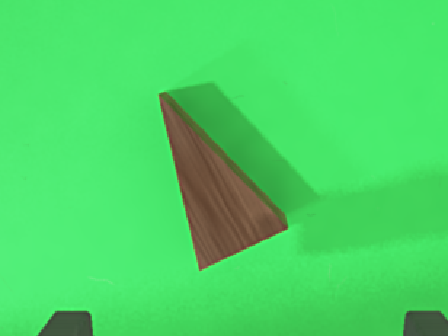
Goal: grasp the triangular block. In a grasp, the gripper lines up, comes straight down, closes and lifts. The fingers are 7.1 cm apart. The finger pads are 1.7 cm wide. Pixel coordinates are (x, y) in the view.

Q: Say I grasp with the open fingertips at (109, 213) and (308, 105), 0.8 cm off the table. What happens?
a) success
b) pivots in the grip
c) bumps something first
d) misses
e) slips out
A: a
